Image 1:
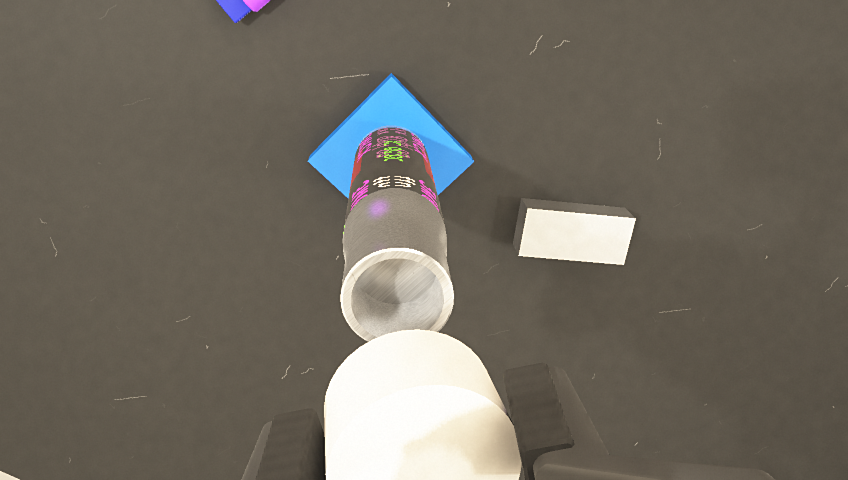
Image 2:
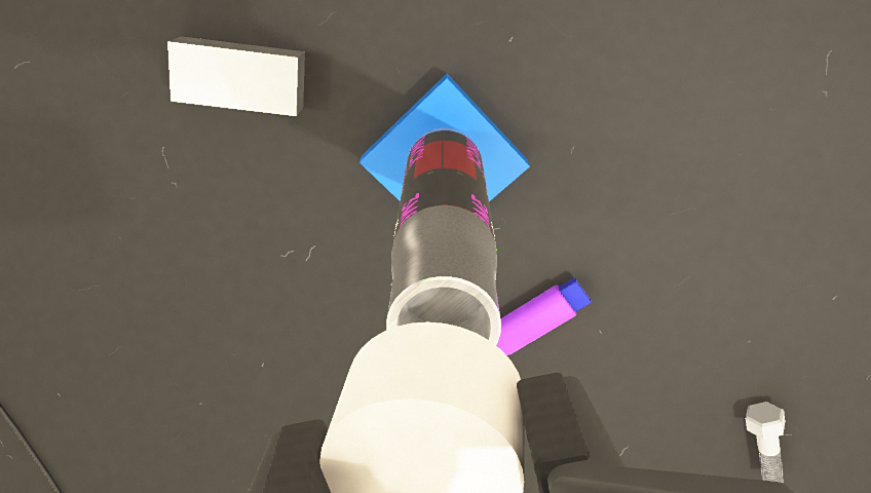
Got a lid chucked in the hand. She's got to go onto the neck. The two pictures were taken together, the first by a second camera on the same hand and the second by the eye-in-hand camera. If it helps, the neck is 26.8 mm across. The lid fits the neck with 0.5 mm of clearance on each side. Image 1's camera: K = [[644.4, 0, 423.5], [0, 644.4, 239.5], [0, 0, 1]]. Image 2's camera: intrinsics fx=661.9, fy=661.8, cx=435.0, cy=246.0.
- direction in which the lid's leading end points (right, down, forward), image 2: [0.12, -0.48, 0.87]
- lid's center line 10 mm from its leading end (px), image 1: (417, 436)
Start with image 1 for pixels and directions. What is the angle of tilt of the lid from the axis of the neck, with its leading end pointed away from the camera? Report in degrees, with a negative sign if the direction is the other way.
4
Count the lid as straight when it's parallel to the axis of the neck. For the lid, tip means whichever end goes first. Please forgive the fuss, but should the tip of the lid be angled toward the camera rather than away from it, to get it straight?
Yes
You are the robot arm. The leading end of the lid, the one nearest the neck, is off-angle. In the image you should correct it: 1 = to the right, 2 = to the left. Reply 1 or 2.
1
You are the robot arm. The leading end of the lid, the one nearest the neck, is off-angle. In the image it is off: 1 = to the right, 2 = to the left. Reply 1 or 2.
2
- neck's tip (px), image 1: (397, 300)
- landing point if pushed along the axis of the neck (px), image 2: (437, 306)
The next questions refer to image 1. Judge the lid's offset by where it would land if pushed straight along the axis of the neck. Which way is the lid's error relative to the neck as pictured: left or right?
Right
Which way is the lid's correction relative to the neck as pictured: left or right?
Left
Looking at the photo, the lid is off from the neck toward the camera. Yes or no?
No
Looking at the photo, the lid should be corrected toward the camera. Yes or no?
Yes
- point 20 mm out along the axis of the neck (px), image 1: (399, 346)
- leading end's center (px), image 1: (409, 405)
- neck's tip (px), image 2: (443, 328)
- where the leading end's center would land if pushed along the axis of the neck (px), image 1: (404, 322)
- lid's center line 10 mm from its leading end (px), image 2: (428, 432)
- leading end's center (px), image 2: (434, 393)
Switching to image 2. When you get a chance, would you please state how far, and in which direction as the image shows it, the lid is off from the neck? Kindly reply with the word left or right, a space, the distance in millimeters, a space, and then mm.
left 1.6 mm
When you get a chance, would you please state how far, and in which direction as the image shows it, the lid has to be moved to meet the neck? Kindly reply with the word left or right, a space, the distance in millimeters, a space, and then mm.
right 1.6 mm
